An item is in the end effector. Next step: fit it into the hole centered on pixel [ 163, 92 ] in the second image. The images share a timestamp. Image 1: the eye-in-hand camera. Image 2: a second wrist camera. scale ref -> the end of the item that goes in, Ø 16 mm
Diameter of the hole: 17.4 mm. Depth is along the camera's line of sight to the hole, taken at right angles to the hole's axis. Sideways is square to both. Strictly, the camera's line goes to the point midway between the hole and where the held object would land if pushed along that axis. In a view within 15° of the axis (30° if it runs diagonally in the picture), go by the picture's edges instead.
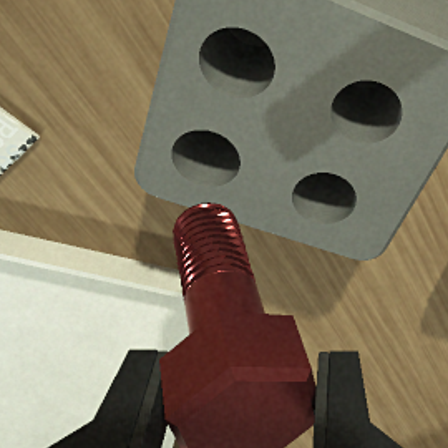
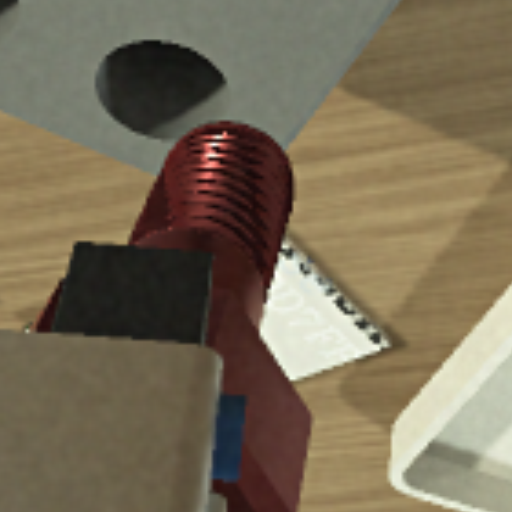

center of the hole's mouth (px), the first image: [206, 159]
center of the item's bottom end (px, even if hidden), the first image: [205, 227]
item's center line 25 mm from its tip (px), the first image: [221, 295]
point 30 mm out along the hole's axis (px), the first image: [177, 236]
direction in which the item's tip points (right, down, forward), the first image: [-0.34, -0.55, 0.76]
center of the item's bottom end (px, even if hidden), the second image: [230, 178]
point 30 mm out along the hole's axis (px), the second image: [109, 278]
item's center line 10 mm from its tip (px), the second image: [215, 219]
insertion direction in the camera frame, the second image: [0.06, -0.65, 0.76]
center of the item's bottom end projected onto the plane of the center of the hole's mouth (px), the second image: [248, 96]
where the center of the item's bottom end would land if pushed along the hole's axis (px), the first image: [216, 193]
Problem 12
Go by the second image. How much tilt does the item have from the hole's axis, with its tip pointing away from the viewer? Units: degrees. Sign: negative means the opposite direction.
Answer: 19.0
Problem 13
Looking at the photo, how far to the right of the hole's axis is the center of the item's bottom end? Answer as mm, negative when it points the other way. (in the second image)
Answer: 10.5
